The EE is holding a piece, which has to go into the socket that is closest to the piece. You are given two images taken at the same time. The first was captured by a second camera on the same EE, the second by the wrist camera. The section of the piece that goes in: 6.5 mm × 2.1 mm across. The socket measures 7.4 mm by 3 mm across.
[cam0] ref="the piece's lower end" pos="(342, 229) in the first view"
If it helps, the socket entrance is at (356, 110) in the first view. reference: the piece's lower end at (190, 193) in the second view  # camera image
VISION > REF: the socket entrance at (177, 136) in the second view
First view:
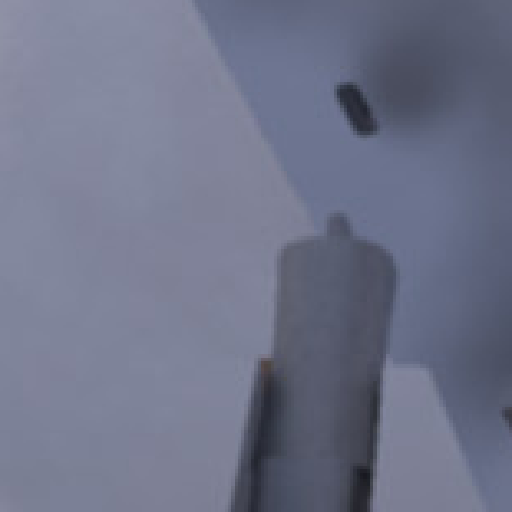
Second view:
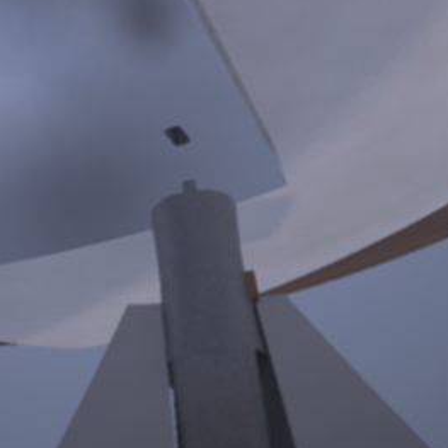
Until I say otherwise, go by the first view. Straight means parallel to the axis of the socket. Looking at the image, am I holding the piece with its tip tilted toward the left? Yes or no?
Yes
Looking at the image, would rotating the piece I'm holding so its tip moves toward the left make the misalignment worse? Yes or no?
Yes
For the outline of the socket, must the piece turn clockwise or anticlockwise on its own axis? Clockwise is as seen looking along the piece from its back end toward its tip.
anticlockwise
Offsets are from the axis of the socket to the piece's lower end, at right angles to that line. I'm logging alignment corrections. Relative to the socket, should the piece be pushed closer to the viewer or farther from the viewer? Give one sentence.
It should be pushed closer to the viewer.
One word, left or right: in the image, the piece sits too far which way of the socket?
right
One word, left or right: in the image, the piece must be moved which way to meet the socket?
left
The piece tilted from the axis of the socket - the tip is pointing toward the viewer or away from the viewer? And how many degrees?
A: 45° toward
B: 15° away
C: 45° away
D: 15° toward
D
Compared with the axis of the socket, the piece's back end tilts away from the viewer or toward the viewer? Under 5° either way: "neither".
away
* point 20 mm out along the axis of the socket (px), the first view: (315, 217)
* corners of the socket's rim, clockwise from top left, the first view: (331, 87), (354, 80), (381, 132), (357, 138)
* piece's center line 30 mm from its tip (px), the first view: (315, 487)
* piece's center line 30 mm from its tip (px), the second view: (214, 375)
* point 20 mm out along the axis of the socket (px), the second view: (202, 245)
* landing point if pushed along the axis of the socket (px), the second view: (173, 117)
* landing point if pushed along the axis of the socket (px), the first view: (367, 157)
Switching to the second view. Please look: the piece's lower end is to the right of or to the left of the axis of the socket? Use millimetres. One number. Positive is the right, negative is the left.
0
